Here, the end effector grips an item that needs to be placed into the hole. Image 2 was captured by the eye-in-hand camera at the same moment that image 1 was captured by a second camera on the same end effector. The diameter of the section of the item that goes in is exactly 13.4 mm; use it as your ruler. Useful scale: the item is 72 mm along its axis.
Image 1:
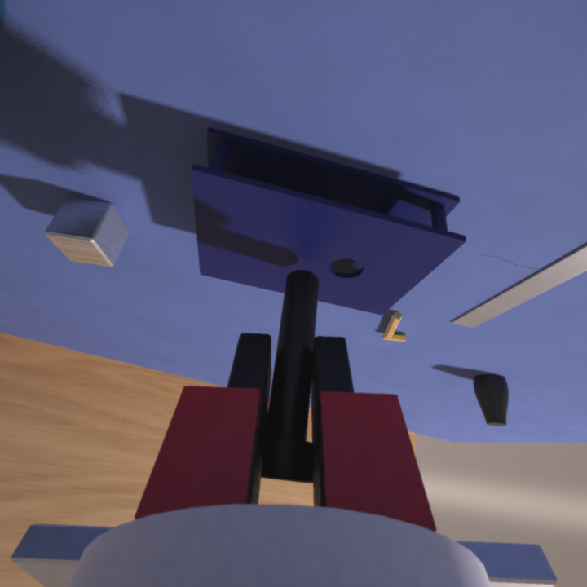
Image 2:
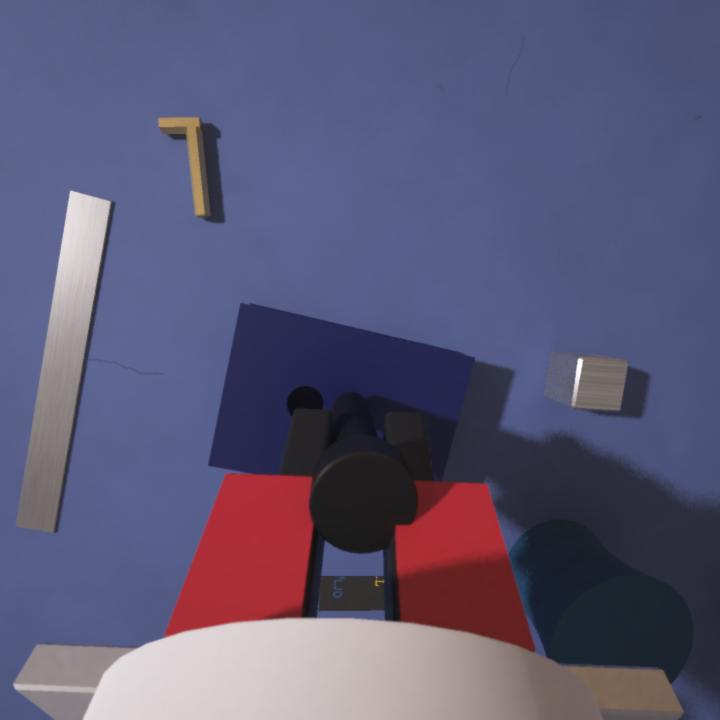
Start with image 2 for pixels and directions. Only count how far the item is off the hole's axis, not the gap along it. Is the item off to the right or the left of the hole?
It's off to the right.

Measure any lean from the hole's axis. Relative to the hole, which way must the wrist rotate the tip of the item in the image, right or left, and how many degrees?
Left, 1.7 degrees

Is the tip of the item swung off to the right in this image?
Yes.

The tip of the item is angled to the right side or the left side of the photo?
It is angled to the right side.
